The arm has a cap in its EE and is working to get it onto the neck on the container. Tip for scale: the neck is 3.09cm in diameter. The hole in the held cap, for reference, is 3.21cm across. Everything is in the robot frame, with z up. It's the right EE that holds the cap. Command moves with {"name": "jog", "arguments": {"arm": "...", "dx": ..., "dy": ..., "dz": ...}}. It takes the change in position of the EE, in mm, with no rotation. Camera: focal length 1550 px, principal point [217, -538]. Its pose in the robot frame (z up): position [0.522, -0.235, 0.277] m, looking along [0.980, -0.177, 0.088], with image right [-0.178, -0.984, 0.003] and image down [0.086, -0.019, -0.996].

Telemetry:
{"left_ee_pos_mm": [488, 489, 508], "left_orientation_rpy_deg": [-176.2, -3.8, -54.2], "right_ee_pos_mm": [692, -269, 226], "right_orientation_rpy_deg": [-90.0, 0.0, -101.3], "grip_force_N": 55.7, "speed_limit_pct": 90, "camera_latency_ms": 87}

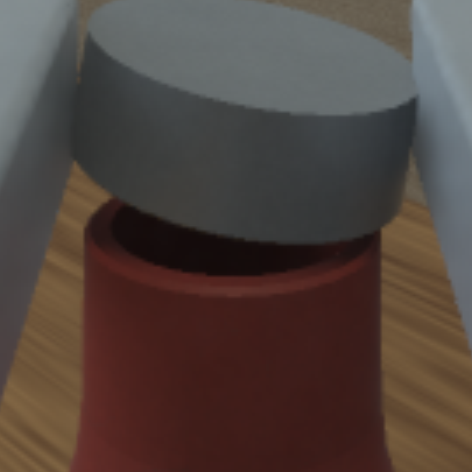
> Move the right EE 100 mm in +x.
{"name": "jog", "arguments": {"arm": "right", "dx": 100, "dy": 0, "dz": 0}}
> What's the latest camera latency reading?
87 ms
